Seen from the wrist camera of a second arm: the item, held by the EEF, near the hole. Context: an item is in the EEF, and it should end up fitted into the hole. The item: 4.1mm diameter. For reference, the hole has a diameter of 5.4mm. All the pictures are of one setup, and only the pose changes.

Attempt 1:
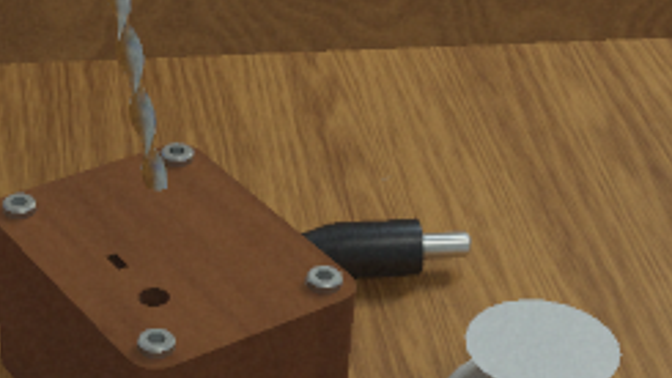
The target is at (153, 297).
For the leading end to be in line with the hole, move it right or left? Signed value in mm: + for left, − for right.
0.6
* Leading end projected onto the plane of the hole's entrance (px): (157, 289)

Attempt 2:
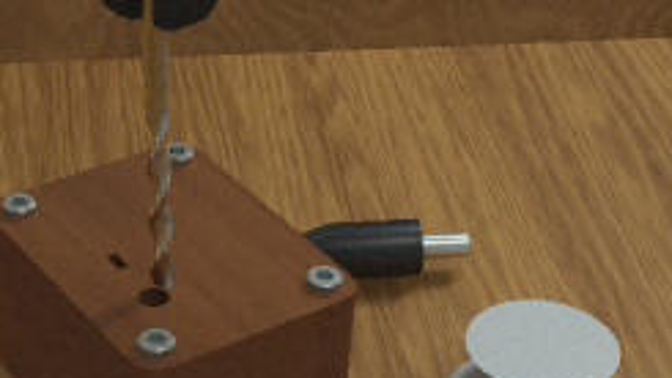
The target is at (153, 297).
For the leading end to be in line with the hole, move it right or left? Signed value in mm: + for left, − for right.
1.4
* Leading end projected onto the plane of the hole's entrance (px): (162, 290)

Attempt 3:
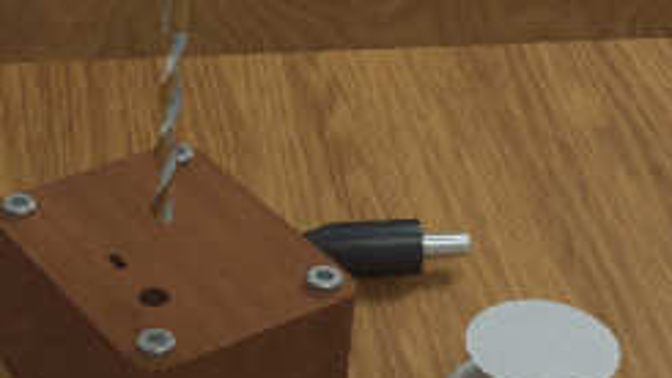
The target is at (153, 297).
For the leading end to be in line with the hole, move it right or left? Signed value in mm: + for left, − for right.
1.3
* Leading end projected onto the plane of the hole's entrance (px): (161, 279)

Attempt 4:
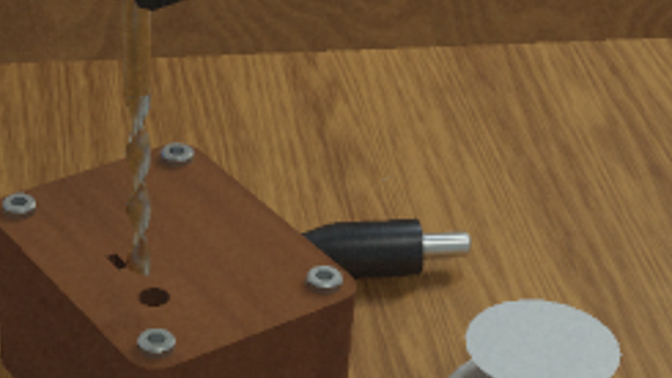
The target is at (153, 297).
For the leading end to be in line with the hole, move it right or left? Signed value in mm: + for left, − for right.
-2.4
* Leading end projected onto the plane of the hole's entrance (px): (139, 308)

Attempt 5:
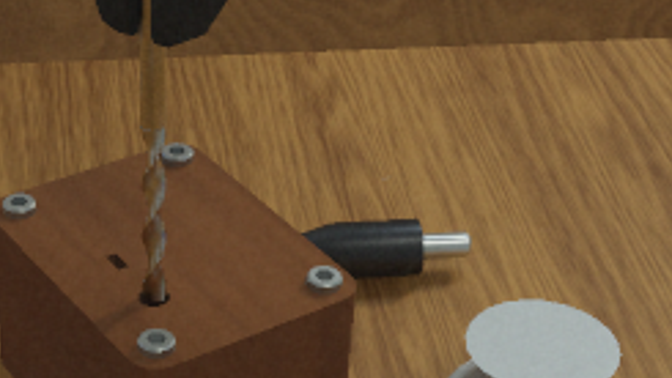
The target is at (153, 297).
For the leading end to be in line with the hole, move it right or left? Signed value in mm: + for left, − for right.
0.0
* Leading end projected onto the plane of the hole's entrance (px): (153, 297)
